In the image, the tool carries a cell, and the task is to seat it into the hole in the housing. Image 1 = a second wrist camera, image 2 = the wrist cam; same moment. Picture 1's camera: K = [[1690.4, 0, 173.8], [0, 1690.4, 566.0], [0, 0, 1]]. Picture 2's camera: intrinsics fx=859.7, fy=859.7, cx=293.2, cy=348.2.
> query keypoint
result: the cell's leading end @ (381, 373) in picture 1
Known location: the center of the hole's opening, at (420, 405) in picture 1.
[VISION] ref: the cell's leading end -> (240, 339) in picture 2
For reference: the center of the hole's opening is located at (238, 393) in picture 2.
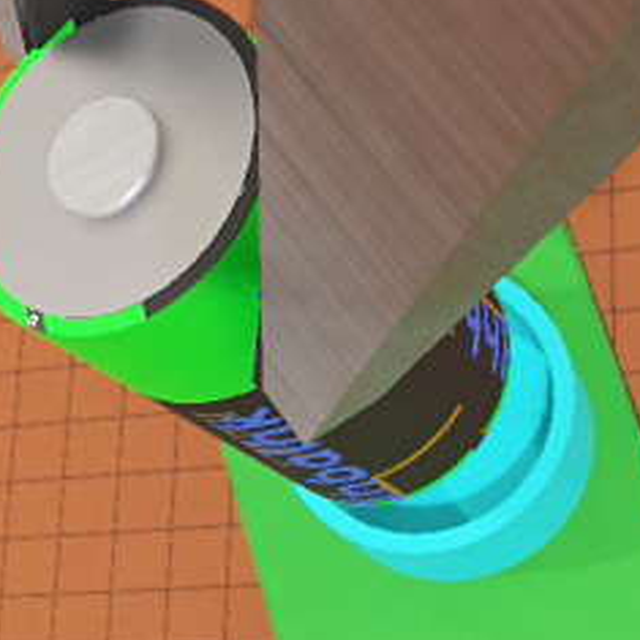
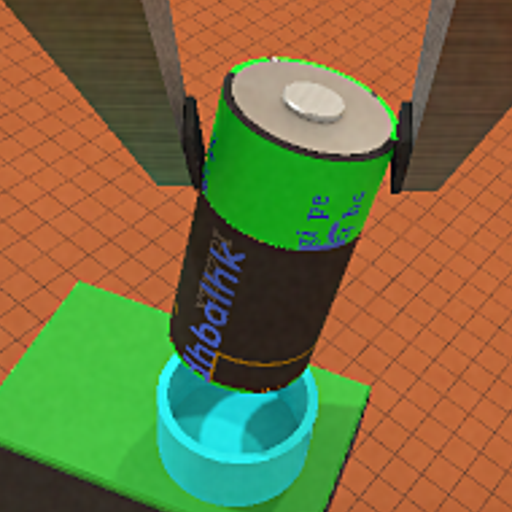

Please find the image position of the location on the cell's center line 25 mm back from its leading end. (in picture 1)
(287, 300)
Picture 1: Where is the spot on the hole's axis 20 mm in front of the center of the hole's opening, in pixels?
(384, 360)
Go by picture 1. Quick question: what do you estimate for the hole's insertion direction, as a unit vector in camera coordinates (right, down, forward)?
[0.35, 0.18, 0.92]
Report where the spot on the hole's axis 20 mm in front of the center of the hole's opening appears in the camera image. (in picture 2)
(243, 342)
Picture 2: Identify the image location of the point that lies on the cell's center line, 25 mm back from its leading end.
(266, 256)
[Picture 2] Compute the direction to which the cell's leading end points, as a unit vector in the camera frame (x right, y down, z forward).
[-0.26, 0.68, 0.69]
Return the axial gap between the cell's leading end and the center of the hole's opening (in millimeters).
19.6
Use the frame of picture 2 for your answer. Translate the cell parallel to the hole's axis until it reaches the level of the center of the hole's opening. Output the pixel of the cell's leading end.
(235, 389)
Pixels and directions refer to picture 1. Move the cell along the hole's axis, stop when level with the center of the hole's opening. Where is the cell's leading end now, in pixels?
(416, 415)
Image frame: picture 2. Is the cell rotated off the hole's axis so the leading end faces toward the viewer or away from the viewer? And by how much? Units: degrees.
6.5 degrees toward
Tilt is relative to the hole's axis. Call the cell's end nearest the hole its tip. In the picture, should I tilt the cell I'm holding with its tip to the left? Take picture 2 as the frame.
No
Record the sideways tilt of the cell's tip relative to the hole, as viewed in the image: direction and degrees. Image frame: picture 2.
Left, 8.2°
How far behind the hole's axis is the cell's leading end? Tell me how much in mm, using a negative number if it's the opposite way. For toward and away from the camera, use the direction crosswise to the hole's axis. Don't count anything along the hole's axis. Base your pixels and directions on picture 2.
+1.2
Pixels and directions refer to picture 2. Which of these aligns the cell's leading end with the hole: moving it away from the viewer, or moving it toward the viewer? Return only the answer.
toward
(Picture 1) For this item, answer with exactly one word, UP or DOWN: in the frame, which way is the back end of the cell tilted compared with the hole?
UP
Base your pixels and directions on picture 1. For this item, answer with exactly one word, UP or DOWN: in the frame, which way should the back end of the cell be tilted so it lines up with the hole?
DOWN
